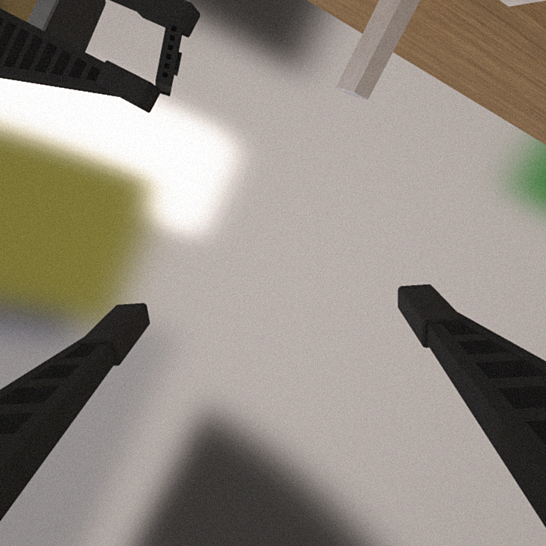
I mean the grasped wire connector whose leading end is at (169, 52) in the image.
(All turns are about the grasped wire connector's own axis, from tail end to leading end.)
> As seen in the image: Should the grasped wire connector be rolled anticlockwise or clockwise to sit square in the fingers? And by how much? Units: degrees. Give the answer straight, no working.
16° clockwise
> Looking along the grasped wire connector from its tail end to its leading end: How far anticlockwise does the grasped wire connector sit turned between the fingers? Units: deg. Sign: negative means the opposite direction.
-16
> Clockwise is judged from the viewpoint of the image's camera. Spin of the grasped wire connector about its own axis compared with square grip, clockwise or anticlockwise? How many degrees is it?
16° anticlockwise
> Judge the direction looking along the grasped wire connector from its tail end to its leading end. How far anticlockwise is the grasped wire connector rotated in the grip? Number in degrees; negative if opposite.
-16
